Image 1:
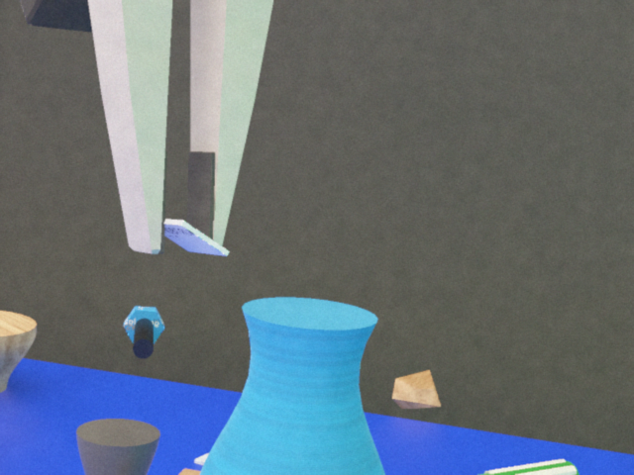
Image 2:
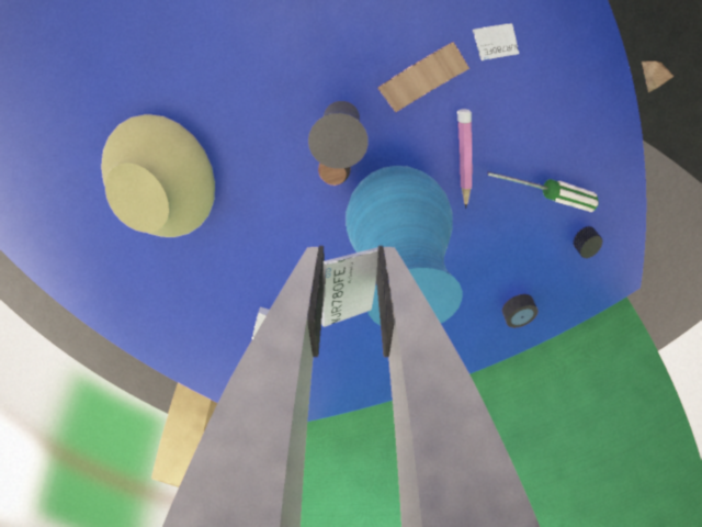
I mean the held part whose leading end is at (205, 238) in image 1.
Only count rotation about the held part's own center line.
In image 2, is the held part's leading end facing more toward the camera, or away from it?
Away
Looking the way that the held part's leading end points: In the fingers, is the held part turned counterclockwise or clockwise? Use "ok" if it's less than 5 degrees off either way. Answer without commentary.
Counterclockwise
